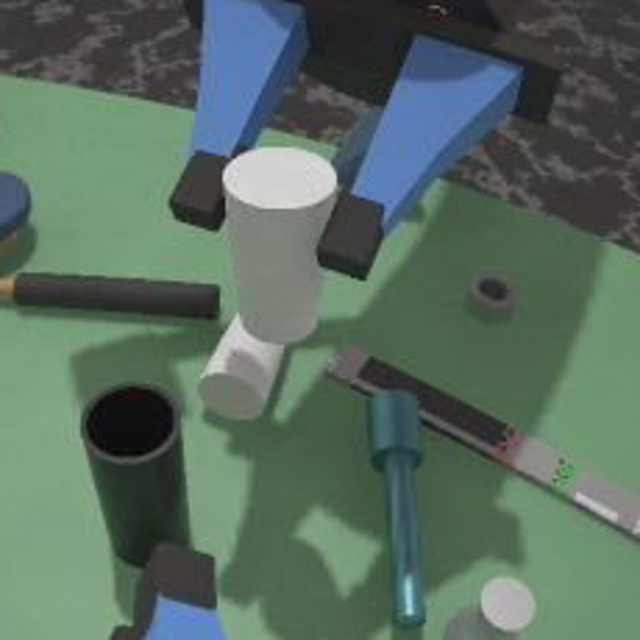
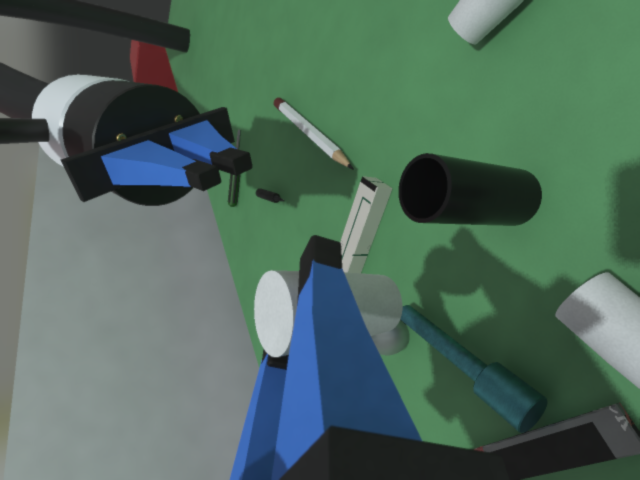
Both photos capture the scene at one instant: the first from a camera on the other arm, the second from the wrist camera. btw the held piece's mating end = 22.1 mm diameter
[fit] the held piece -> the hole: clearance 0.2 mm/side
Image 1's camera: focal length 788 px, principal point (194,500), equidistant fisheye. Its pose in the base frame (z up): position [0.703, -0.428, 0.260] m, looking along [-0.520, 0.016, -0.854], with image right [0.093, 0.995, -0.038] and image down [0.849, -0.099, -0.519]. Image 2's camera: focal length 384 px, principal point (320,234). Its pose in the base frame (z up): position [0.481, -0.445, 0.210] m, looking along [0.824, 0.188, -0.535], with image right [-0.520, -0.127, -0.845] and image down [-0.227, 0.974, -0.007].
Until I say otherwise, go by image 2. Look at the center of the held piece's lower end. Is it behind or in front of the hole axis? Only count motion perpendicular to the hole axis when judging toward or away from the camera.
In front
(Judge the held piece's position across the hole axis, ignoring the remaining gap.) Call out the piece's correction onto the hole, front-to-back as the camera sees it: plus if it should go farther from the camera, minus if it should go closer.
+1.1 mm
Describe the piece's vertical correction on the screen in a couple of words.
Move it up
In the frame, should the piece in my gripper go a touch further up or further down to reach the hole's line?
up
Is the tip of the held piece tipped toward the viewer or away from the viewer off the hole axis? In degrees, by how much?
2° away
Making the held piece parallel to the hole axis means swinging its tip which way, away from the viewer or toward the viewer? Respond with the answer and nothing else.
Toward
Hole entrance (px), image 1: (130,421)
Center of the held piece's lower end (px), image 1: (279,316)
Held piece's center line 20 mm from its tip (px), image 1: (279,253)
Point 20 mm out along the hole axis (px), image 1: (121,370)
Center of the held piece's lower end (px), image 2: (381,302)
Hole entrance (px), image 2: (422,188)
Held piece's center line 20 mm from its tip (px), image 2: (333,307)
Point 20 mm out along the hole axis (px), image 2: (381,184)
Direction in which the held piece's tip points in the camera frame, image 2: [0.83, 0.03, 0.56]
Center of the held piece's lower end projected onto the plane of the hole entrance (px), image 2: (426,297)
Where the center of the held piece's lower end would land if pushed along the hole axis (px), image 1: (275,374)
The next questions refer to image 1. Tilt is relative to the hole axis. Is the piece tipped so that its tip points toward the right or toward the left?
Its tip points toward the right.
